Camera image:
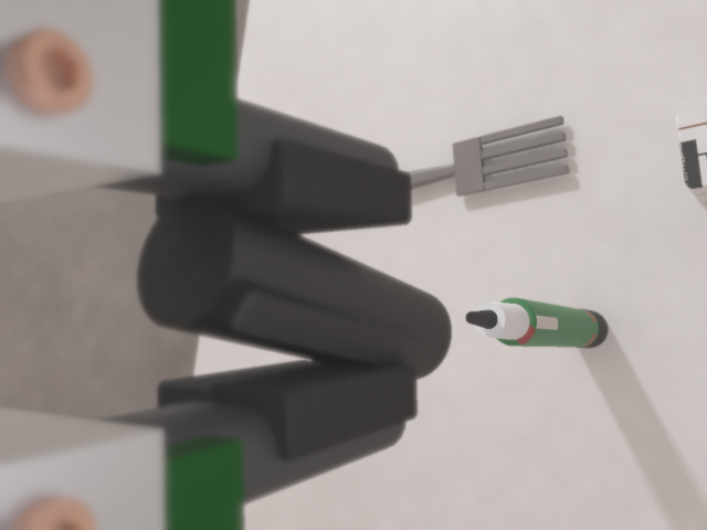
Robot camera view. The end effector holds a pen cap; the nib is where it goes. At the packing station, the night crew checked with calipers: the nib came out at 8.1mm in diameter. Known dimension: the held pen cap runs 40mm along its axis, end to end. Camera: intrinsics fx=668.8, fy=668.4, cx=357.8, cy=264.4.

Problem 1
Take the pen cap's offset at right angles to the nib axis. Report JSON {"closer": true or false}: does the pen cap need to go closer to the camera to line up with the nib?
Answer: {"closer": false}

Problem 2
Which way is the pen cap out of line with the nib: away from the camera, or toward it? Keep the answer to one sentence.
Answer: It is out of line toward the camera.

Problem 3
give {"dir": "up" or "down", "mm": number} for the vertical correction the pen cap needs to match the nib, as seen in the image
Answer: {"dir": "up", "mm": 3.5}

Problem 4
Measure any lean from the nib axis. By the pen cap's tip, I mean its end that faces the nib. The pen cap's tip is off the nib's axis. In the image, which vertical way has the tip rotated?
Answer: Down

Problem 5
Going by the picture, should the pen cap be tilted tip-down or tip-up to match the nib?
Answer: tip-up

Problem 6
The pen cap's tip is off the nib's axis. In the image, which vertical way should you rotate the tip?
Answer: Up
